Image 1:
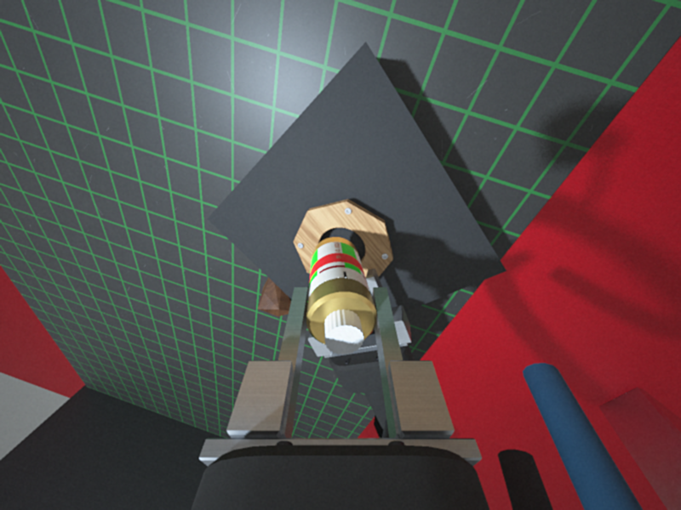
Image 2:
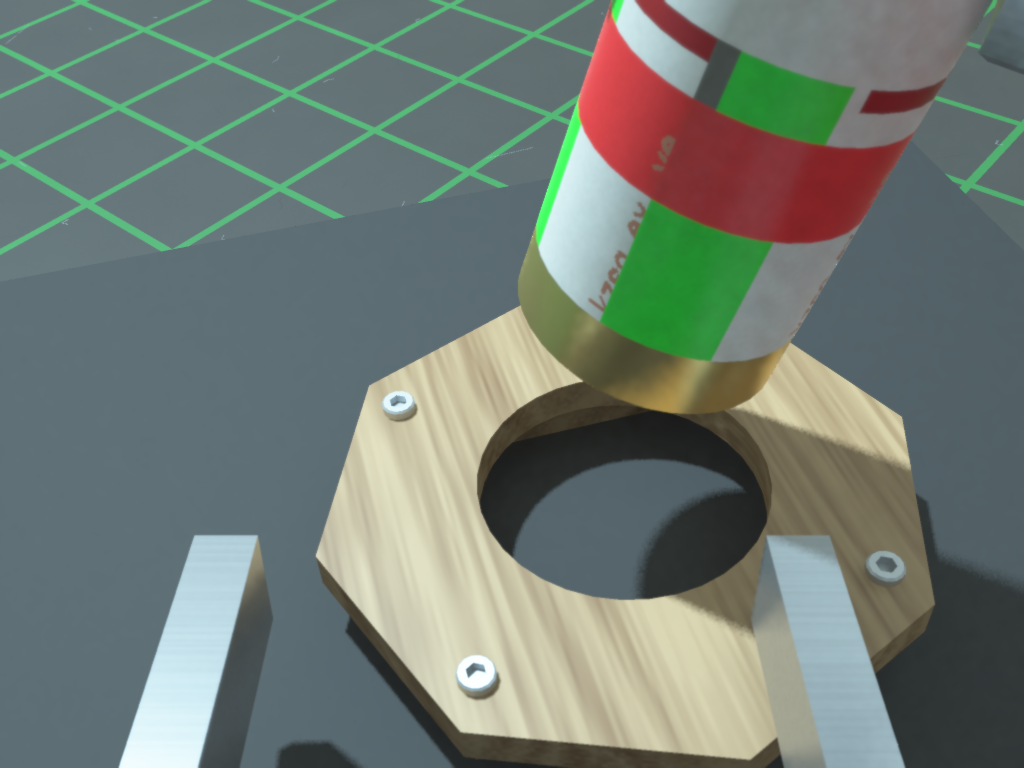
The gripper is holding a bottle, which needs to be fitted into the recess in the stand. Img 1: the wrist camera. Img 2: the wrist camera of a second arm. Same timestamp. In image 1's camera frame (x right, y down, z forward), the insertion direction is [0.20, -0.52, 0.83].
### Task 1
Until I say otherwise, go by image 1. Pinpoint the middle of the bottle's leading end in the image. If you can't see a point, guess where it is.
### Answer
(334, 257)
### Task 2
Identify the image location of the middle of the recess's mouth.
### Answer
(341, 249)
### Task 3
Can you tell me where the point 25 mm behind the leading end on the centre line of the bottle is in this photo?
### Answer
(336, 272)
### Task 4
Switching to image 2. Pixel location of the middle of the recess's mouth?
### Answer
(622, 478)
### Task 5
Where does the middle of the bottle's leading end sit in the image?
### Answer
(643, 323)
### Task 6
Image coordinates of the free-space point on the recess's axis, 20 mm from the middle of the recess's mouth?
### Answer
(626, 387)
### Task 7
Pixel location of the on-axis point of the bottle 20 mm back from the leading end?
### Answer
(692, 215)
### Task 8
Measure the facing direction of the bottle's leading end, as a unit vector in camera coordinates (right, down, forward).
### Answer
[-0.25, 0.69, 0.68]
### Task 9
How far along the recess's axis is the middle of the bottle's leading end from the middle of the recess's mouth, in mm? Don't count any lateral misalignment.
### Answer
26.5 mm
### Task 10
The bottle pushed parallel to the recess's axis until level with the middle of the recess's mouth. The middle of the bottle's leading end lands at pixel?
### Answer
(636, 447)
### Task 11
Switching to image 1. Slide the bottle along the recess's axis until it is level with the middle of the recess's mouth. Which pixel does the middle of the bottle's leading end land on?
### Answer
(341, 242)
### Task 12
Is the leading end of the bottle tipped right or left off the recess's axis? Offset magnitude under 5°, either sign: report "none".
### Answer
left
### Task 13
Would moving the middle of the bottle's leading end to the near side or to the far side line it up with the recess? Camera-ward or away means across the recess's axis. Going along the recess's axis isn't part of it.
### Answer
far side
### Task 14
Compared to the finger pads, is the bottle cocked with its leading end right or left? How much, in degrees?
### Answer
4° left
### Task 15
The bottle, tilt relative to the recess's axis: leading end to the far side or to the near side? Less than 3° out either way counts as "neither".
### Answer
far side
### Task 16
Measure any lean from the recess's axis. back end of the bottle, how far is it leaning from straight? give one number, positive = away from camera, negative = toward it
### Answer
-11°
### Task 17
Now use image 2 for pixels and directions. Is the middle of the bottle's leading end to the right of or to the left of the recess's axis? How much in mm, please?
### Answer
2.0 mm right
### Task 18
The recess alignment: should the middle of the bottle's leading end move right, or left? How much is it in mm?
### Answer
2.0 mm left
